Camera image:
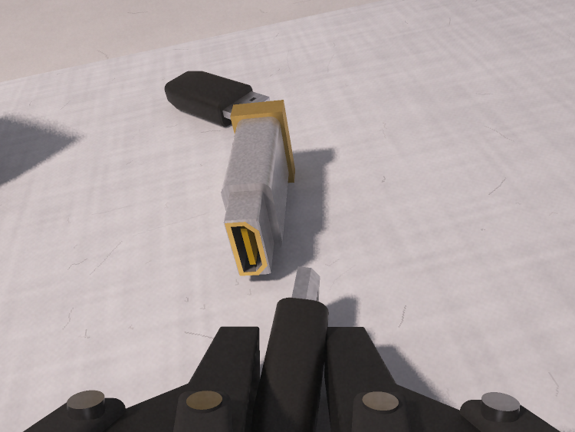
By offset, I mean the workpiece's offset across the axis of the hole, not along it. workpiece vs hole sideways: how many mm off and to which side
13.7 mm, right
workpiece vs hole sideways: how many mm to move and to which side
13.7 mm, left
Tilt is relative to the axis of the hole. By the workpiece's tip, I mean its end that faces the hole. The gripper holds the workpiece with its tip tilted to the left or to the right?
The tip is tilted to the right.
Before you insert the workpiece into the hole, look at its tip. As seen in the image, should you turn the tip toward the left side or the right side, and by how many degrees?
The left side, 6 degrees
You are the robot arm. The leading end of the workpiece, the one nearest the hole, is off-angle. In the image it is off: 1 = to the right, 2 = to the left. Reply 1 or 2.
1
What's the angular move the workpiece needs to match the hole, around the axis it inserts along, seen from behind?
8 degrees counterclockwise
